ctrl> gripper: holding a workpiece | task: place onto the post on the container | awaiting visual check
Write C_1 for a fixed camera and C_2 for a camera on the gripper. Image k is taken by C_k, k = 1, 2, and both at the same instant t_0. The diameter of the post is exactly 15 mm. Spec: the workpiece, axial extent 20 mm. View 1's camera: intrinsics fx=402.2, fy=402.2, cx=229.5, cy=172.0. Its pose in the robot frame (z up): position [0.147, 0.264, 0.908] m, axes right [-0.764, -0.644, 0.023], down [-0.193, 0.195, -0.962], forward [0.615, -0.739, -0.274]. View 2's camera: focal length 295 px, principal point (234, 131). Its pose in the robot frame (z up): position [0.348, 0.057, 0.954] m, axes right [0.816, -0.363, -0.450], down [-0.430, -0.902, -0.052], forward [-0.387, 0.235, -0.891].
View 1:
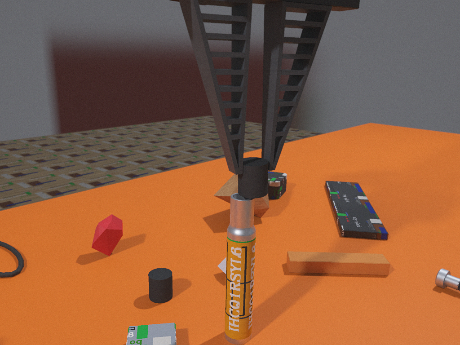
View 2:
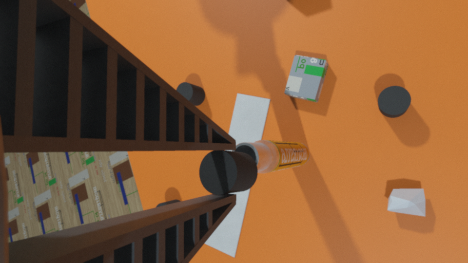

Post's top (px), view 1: (242, 196)
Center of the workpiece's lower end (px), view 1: (252, 192)
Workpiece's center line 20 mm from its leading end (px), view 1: (253, 162)
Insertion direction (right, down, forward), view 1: [-0.02, 0.96, 0.27]
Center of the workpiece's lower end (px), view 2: (240, 171)
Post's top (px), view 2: (244, 157)
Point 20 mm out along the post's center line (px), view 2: (224, 159)
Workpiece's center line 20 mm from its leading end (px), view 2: (217, 172)
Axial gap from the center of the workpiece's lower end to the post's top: 1.8 mm
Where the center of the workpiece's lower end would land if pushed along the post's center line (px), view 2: (241, 171)
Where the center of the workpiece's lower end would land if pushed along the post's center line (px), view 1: (252, 195)

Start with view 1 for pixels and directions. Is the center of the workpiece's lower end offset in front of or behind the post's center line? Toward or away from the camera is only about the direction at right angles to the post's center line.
Behind

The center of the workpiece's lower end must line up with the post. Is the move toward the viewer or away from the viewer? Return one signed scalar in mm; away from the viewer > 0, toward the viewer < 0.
-2.1

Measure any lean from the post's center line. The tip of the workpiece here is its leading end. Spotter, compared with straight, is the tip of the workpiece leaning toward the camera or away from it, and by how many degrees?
Away from the camera, 3°

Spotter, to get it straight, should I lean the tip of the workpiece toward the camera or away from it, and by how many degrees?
Toward the camera, 3°

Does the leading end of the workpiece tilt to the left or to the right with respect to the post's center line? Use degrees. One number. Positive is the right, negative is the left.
2

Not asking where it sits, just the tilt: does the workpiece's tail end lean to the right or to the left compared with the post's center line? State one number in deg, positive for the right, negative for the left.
-2

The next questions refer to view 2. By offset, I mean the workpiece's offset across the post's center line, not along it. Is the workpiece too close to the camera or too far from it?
Too far

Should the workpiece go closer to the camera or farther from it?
Closer
